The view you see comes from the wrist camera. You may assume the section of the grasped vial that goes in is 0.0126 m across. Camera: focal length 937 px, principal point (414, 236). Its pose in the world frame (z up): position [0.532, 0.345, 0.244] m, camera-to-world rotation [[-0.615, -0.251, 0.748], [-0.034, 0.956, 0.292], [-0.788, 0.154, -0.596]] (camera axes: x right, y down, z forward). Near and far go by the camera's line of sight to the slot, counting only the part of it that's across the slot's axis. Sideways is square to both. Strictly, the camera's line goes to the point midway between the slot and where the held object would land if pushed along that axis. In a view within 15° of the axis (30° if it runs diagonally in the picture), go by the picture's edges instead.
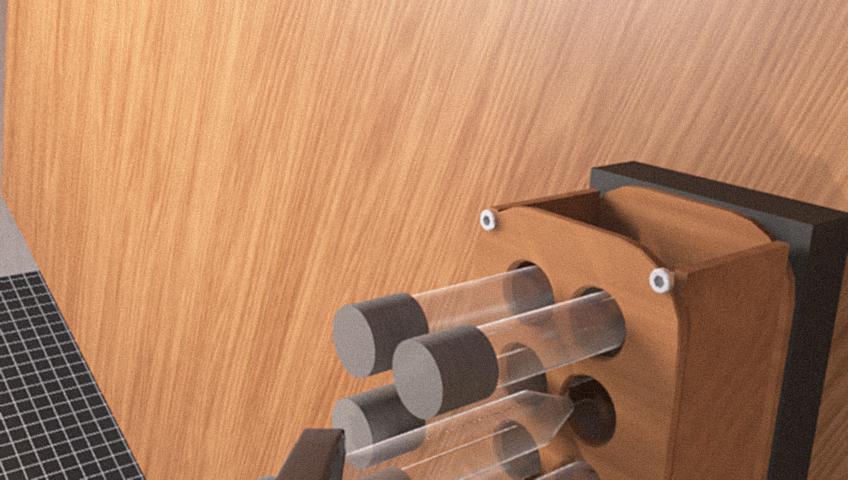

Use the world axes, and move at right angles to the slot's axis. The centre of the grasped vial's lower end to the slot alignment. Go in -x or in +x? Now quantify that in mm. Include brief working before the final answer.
Move down in the image ≈ 2.5 mm, along [-0.61, 0.79, 0.00]
Move away from the camera ≈ -3.7 mm, along [0.79, 0.61, 0.00]
x: 2.5 × -0.61 + -3.7 × 0.79 = -4.4 mm
So: -x, 4.4 mm
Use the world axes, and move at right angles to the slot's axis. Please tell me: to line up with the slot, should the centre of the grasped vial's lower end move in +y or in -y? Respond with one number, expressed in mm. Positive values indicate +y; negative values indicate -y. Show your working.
Move down in the image ≈ 2.5 mm, along [-0.61, 0.79, 0.00]
Move away from the camera ≈ -3.7 mm, along [0.79, 0.61, 0.00]
y: 2.5 × 0.79 + -3.7 × 0.61 = -0.3 mm
So: -0.3
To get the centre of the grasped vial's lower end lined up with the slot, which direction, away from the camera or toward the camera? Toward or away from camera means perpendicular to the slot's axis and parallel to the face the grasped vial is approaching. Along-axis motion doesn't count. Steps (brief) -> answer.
Leading end at (568, 404), slot at (586, 410)
Gap along the axis ≈ 1.1 mm
Pushed straight in, it lands at (572, 403)
Its miss has a component of 11.1 px away from the camera
Scale that way ≈ 3.05 px/mm
Offset = 11.1 / 3.05 = 3.6 mm
So: Toward
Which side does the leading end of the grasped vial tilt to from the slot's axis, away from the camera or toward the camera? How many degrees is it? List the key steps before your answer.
If it were straight, the grasped vial would be seen about 47° from end-on
It's seen about 48° from end-on
Its back end leans 48 - 47 = 1° away from the camera, so its leading end points toward the camera
So: Toward, 1°
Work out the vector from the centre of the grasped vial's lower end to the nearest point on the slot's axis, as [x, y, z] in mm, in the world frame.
[-4.4, -0.3, 0.0]
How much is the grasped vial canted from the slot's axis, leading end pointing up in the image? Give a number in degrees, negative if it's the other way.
0
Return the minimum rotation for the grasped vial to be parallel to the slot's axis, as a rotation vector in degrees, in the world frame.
[0, 0, 0]
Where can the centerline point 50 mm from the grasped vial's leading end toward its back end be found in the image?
(391, 473)
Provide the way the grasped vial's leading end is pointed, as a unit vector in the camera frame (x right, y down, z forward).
[0.79, -0.16, 0.59]
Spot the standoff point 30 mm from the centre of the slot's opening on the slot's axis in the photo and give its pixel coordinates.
(487, 448)
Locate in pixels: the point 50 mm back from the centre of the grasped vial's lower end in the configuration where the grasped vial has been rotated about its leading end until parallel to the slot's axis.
(392, 471)
